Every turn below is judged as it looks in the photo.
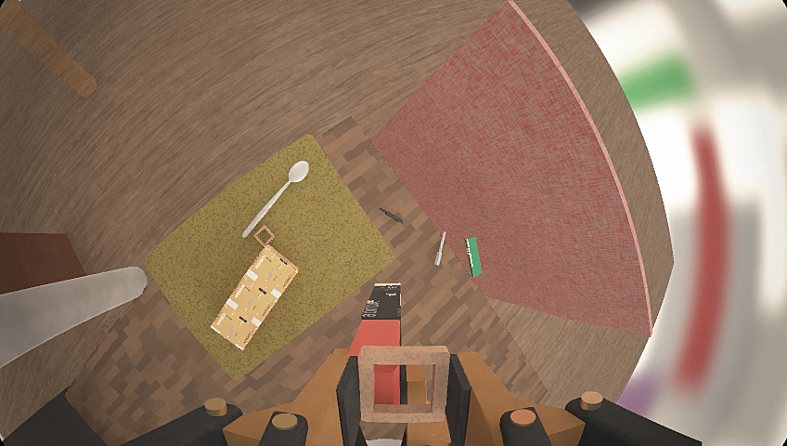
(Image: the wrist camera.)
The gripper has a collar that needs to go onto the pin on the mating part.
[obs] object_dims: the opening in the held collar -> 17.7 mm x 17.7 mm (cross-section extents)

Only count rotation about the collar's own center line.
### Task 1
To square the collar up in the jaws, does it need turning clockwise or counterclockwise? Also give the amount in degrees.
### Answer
Counterclockwise, 2°
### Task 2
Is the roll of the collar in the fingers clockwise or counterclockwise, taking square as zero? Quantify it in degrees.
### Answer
Clockwise, 2°
